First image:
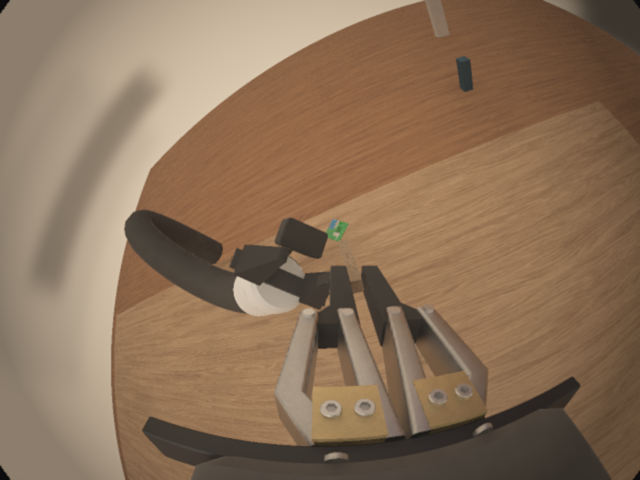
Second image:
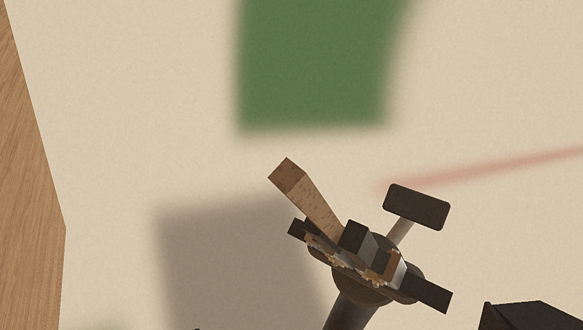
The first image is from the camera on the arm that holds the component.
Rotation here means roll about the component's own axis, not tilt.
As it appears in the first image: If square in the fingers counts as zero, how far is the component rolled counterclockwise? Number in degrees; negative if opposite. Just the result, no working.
16
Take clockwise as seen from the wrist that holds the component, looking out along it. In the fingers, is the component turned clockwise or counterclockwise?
counterclockwise
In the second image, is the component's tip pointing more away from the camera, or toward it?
toward
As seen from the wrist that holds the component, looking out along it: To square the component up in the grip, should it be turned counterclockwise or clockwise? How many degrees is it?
16° clockwise
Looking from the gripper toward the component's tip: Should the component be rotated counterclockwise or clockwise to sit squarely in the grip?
clockwise
